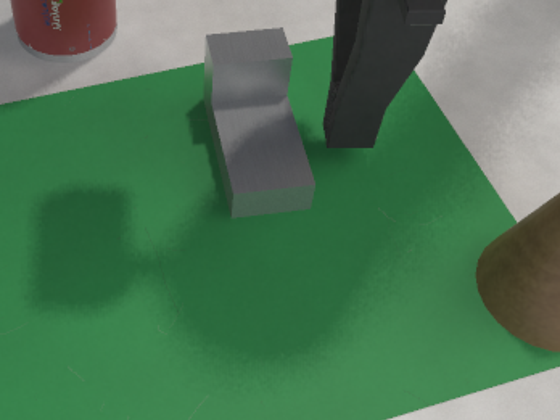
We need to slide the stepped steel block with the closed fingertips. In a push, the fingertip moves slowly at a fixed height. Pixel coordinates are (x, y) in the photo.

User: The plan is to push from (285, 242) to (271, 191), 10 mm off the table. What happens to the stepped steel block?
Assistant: It slides along with almost no turn.
